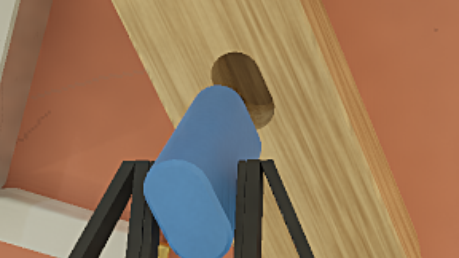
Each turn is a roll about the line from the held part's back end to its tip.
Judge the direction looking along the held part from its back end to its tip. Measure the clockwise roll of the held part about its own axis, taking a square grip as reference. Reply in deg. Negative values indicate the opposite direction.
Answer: -21
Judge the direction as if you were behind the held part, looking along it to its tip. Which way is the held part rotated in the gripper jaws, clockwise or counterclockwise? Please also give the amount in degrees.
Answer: counterclockwise, 21 degrees
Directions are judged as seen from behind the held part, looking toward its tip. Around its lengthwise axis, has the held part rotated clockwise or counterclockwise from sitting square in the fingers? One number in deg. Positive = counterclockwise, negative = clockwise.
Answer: 21
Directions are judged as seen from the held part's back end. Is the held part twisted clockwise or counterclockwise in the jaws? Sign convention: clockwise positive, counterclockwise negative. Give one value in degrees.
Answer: -21
